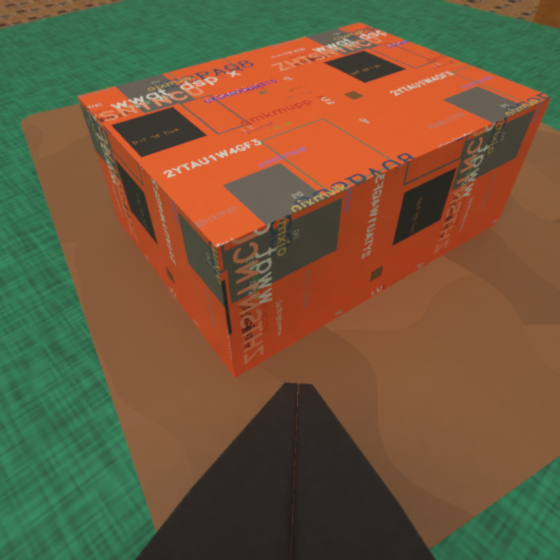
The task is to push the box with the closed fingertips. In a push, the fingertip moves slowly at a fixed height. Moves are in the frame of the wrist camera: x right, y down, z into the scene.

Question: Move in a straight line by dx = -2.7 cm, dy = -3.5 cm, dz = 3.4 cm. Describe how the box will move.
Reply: It slides, and turns clockwise by about 15° (seen from above).

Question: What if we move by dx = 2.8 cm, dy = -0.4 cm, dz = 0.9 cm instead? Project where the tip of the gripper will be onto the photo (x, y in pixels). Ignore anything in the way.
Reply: (378, 375)
